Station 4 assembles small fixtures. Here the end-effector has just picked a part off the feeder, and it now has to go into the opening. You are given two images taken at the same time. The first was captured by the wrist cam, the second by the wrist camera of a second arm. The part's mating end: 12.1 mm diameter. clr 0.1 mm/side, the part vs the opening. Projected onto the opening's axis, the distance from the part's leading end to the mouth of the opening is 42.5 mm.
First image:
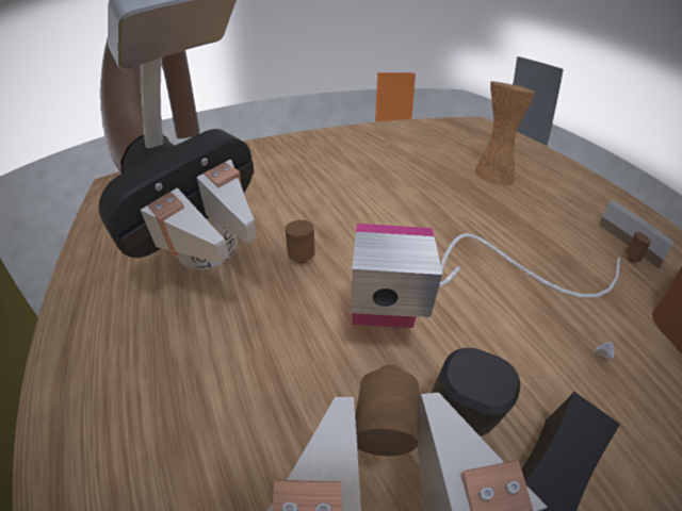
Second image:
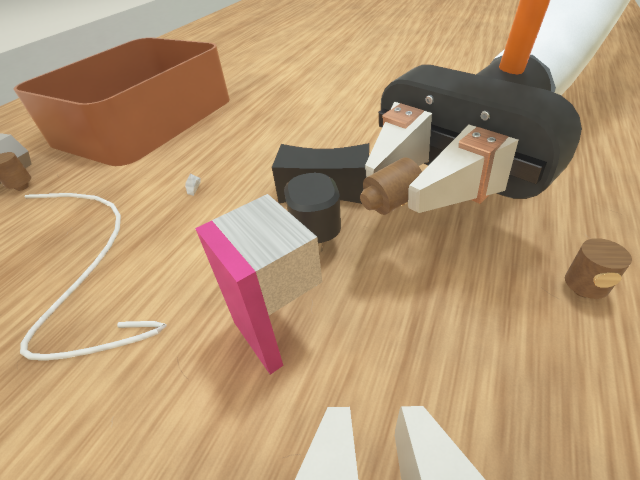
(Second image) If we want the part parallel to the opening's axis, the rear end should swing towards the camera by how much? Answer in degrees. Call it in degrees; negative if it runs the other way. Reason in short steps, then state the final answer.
Tip at (365, 202)
30 mm back along its center line: (409, 176)
If it were straight, that would be at (407, 179)
The difference has a component of 4.0 px closer to the camera
At about 1.21 px/mm, that's 4.0 / 1.21 = 3.3 mm
Its rear end leans asin(3.3 / 30) = 6° that way, so its tip points farther from the camera
Answer: -6
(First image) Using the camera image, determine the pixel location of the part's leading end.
(390, 372)
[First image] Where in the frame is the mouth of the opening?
(385, 297)
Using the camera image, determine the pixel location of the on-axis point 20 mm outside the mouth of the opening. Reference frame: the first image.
(385, 330)
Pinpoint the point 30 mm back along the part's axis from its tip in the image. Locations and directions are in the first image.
(384, 441)
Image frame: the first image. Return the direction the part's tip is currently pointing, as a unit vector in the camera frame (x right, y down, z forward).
[0.15, -0.54, 0.83]
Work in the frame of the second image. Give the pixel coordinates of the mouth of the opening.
(299, 245)
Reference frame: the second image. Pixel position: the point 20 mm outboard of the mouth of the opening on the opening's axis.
(333, 226)
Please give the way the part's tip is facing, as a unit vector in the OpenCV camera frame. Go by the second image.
[-0.83, 0.48, -0.29]
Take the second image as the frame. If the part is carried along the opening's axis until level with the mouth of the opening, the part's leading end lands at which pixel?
(297, 239)
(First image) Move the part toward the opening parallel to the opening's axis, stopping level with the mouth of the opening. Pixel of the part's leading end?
(389, 294)
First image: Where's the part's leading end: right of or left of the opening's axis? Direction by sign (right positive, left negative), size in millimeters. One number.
2.0
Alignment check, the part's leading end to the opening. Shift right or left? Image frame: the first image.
left
